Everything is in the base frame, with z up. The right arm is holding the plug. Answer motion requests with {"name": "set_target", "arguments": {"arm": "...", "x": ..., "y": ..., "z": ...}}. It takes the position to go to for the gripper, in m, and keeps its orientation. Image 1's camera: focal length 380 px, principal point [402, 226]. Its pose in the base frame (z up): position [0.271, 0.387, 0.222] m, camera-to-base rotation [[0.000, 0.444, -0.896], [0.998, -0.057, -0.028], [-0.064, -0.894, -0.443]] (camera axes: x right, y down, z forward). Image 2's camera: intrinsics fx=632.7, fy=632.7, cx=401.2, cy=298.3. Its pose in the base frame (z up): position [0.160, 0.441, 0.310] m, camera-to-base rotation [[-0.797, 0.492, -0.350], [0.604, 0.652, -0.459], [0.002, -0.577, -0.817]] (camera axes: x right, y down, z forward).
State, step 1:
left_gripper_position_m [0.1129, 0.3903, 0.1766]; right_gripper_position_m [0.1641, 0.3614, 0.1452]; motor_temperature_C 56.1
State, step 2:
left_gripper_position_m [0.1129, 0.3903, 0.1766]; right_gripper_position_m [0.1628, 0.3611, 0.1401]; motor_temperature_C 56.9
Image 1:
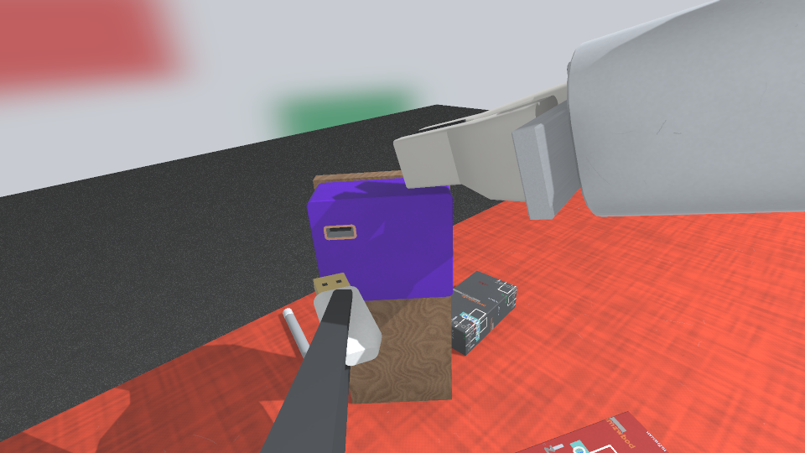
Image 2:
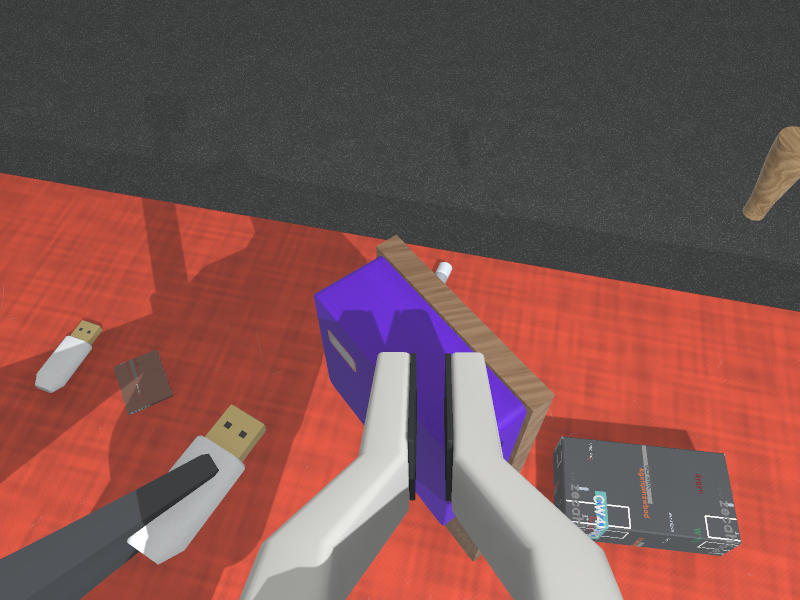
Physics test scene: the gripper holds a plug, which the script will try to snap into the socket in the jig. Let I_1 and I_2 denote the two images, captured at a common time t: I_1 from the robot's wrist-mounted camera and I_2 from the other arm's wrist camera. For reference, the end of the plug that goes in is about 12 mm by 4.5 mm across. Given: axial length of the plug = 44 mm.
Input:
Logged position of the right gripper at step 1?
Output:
[0.1641, 0.3614, 0.1452]
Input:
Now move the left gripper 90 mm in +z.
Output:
{"name": "set_target", "arguments": {"arm": "left", "x": 0.1129, "y": 0.3903, "z": 0.2666}}
